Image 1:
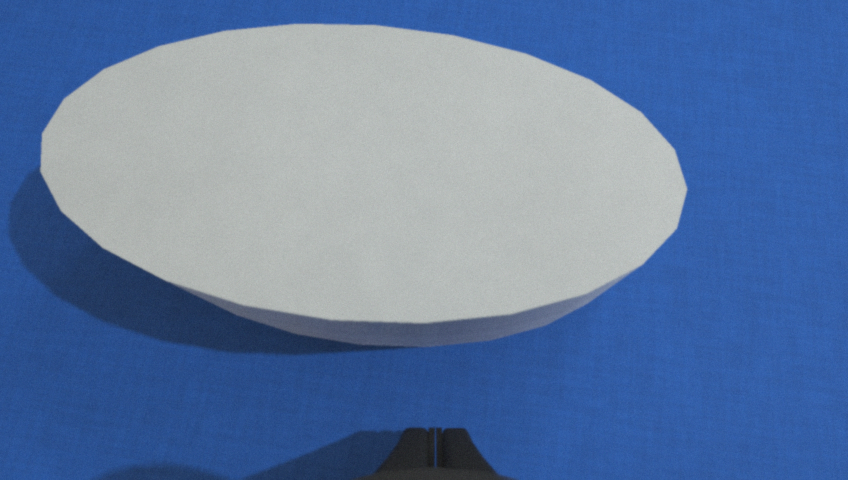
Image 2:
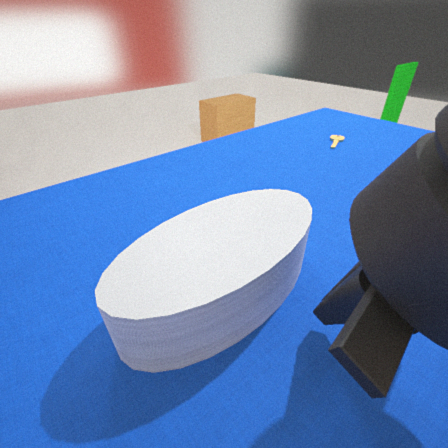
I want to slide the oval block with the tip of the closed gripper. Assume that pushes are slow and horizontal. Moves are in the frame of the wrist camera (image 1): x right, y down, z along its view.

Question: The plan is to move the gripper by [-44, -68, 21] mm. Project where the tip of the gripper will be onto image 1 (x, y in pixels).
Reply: [271, 167]

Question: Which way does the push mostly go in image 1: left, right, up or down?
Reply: up

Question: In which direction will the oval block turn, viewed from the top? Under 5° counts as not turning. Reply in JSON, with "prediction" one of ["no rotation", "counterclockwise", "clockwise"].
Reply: {"prediction": "clockwise"}

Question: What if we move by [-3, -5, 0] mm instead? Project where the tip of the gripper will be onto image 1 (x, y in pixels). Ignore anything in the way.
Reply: [424, 421]

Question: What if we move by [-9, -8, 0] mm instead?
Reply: [398, 411]

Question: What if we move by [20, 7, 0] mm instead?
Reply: [521, 475]

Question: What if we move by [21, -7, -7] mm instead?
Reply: [530, 425]

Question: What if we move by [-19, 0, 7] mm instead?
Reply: [356, 434]
